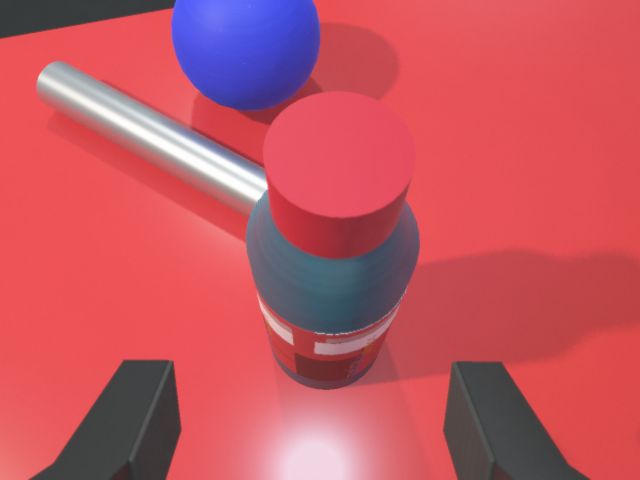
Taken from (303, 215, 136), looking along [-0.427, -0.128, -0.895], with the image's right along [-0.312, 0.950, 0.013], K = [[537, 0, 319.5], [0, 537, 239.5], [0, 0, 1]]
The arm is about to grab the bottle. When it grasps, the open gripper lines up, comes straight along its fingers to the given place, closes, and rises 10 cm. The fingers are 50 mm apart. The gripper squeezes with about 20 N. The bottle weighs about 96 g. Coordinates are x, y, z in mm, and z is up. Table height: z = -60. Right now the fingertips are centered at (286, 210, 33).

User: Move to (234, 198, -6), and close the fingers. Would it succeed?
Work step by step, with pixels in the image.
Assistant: Open fingertips: (247, 238) and (416, 239)
Their height above the table: 54 mm
Way in: clear.
The fingers overlap it by 45 mm from their tips.
Width at the pads: 41 mm
Once gripped, the pads press on it head-on.
Weight: about 96 g
Center of mass: (329, 282)
The pads can hold that.
Answer: Yes.

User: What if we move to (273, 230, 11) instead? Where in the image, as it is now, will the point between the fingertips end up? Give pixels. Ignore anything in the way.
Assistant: (415, 387)

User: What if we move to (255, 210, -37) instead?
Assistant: (342, 345)

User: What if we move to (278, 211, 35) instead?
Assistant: (332, 354)

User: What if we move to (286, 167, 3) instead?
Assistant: (148, 363)

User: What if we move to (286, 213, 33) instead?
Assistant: (328, 401)

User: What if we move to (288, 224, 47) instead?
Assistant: (392, 421)

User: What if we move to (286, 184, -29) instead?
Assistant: (228, 406)
